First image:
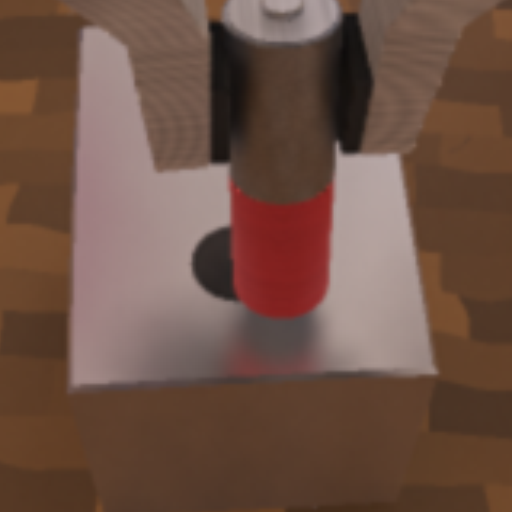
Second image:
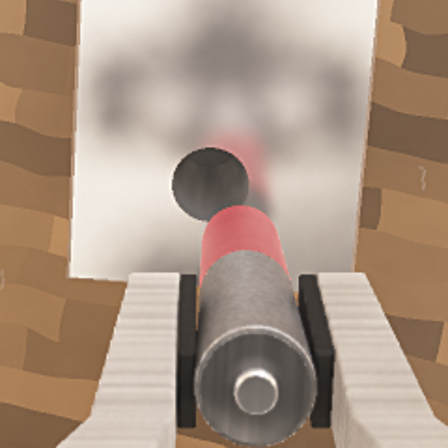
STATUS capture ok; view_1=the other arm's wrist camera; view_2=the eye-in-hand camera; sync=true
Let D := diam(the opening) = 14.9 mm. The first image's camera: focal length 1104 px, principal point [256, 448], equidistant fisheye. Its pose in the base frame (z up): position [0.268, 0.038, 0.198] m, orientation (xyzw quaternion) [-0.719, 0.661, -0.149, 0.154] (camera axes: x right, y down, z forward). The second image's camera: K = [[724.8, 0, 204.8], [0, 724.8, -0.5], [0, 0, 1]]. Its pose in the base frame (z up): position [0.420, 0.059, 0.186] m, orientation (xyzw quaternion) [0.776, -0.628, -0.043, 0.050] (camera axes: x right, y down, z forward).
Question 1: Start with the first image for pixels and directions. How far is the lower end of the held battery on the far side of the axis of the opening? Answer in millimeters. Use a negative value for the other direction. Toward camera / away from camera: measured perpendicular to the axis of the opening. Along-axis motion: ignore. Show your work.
The first image: leading end at [281, 283], opening at [237, 262]
The second image: leading end at [240, 243], opening at [210, 184]
Let g be the gap along the axis, d the offset away from the first image's camera, and s the offset to the right in the first image
s ≈ 6.8 mm
In the first image it looks -3.2 mm out along the axis: 0.57 g + 0.82 d - 0.03 s = -3.2
In the second image it looks 10.5 mm out along the axis: 0.37 g - 0.92 d + 0.15 s = 10.5
Solving: g = 6.1 mm, d = -7.9 mm
Answer: -7.9
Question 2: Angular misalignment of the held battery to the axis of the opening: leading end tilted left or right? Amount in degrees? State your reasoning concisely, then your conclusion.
Leading end at [281, 283]
50 mm back along its center line: [282, 10]
If it were straight, that would be at [294, 44]
The difference has a component of 12.5 px left
At about 8.68 px/mm, that's 12.5 / 8.68 = 1.4 mm
Its tail end leans asin(1.4 / 50) = 2° that way, so its leading end points right
Answer: right, 2 degrees
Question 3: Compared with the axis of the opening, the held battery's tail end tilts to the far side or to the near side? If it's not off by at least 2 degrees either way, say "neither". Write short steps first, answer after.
Leading end at [281, 283]
50 mm back along its center line: [282, 10]
If it were straight, that would be at [294, 44]
The difference has a component of 36.7 px to the far side
At about 5.81 px/mm, that's 36.7 / 5.81 = 6.3 mm
Its tail end leans asin(6.3 / 50) = 7° that way, so its leading end points to the near side
Answer: far side
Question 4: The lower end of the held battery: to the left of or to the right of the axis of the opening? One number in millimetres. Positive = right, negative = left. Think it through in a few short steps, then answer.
Leading end at [281, 283], opening at [237, 262]
Gap along the axis ≈ 6.2 mm
Pushed straight in, it lands at [280, 305]
Its miss has a component of 43.4 px right
Scale that way ≈ 6.37 px/mm
Offset = 43.4 / 6.37 = 6.8 mm
Answer: 6.8
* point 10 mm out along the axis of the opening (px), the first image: [237, 225]
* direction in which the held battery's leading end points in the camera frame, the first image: [0.02, 0.53, 0.85]
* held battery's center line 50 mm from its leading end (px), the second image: [255, 388]
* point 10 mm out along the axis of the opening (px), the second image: [210, 206]
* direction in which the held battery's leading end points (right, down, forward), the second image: [0.01, 0.00, 1.00]
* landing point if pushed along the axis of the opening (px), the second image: [239, 228]
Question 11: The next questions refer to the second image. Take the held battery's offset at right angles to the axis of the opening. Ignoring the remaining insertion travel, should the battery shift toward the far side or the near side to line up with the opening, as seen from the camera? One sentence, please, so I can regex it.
It should shift toward the near side.
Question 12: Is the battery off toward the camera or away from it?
away
